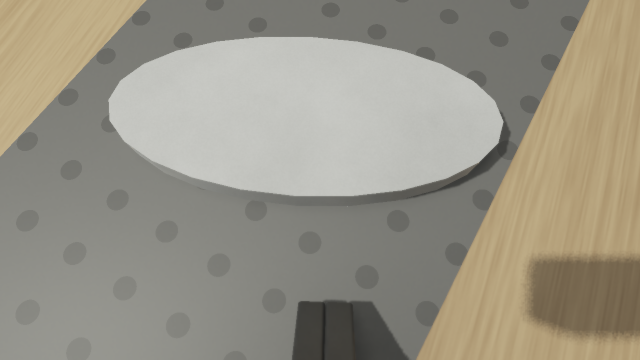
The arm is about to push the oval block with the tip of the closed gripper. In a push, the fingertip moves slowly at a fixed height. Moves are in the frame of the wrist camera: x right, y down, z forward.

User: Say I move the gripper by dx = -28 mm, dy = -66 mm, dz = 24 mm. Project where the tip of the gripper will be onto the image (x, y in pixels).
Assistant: [259, 146]

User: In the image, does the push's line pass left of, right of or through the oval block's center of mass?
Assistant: Left of it

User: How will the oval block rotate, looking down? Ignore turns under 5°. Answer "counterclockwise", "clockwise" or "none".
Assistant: clockwise
